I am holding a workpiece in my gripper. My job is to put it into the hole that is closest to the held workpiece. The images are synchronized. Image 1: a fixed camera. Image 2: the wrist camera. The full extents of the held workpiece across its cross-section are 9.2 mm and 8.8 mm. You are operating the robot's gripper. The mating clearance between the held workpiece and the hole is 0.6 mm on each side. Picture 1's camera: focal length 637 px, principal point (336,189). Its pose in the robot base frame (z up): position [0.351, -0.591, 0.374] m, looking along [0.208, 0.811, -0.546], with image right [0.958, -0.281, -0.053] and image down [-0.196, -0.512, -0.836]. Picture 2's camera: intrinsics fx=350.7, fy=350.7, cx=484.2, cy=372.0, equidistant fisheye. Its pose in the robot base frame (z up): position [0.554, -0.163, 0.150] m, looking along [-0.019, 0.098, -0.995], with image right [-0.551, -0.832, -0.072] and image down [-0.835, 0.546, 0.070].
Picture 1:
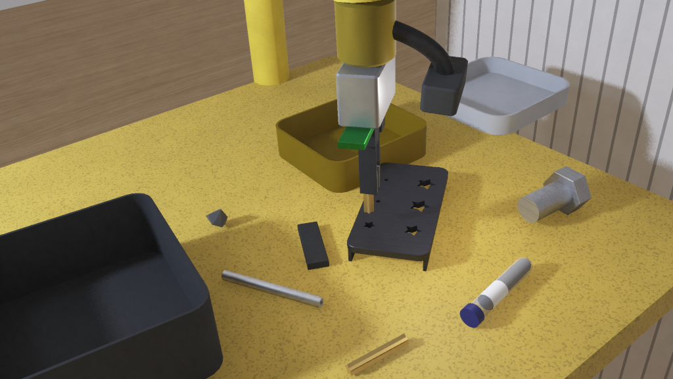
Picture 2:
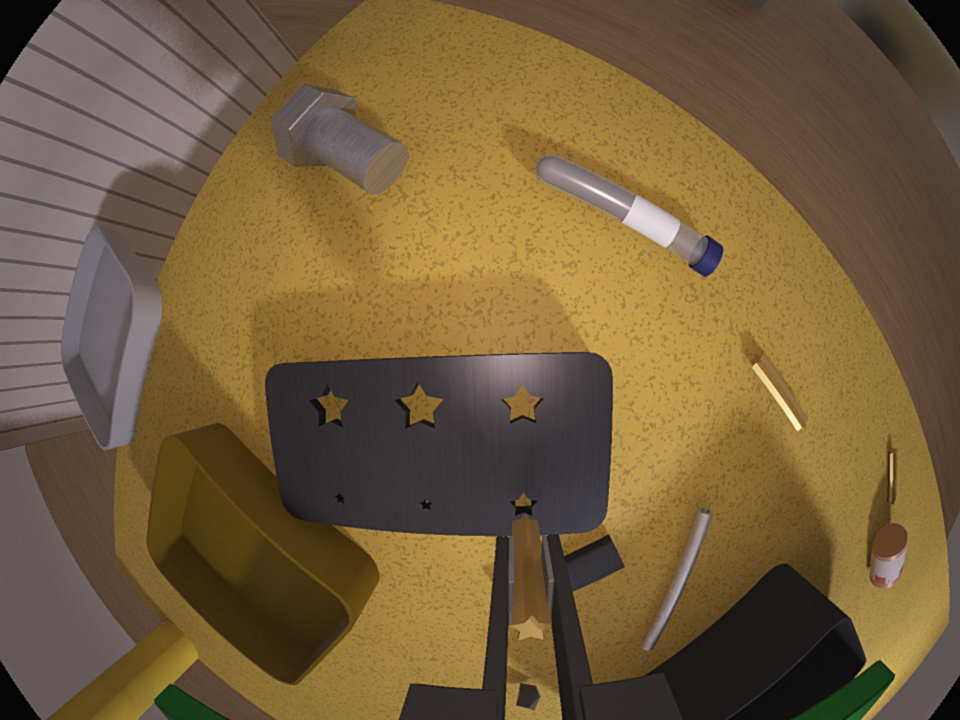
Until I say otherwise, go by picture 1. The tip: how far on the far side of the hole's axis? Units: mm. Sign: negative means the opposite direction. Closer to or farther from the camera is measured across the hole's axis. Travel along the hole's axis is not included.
0.0
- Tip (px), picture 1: (368,210)
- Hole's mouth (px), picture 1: (369,225)
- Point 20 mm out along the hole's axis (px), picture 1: (368,207)
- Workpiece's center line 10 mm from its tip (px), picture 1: (368,201)
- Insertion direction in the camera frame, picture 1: [0.05, 0.84, 0.55]
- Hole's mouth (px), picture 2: (523,505)
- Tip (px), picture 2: (525,524)
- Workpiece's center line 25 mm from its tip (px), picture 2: (527,563)
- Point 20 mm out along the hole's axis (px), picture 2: (525,529)
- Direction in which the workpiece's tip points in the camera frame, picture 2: [0.07, -0.07, 1.00]
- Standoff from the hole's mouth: 16.1 mm
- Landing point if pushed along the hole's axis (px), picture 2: (523,505)
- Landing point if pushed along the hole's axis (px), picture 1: (369,225)
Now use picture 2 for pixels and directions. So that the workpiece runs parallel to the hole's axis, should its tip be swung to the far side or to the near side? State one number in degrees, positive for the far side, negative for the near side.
0
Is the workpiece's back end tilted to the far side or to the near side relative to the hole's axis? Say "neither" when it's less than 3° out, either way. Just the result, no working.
neither
